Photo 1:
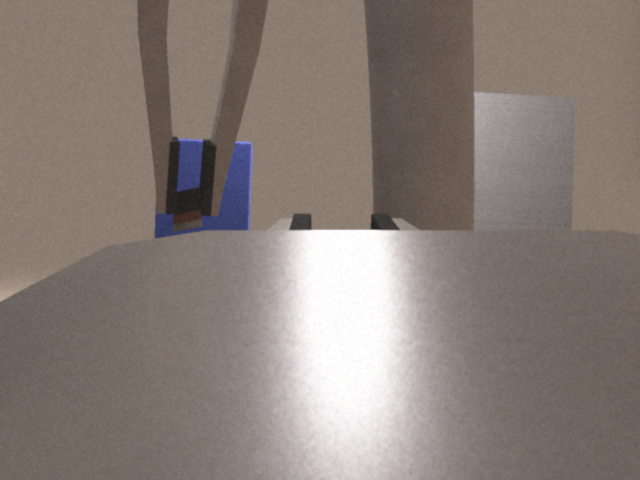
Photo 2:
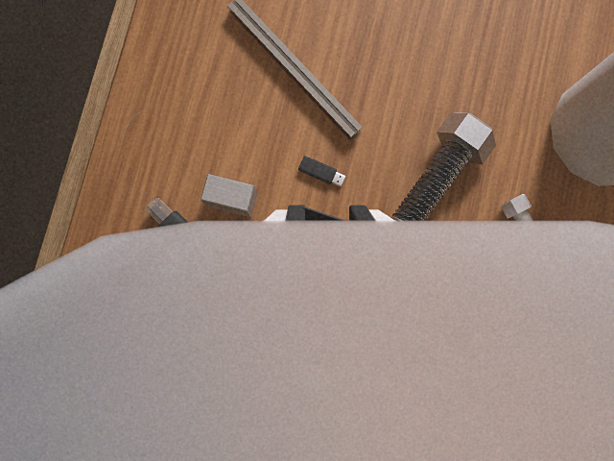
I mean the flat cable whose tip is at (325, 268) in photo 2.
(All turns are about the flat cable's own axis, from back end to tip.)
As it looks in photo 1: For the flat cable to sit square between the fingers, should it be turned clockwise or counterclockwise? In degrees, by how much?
clockwise, 24.5°
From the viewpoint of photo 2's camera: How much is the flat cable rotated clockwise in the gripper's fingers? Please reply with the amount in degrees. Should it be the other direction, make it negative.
24.5
